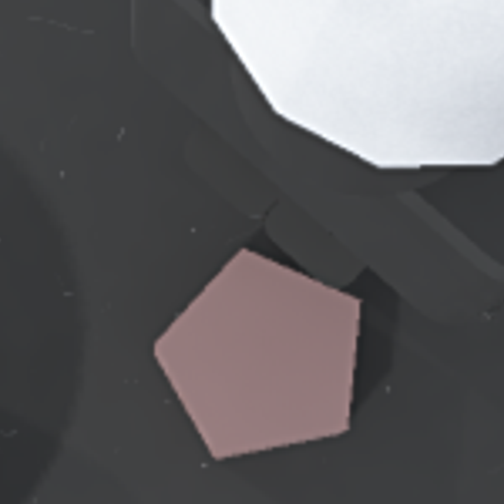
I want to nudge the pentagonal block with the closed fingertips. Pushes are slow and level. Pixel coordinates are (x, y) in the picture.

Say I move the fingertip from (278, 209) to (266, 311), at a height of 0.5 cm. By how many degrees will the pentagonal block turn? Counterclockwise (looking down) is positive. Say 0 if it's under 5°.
0
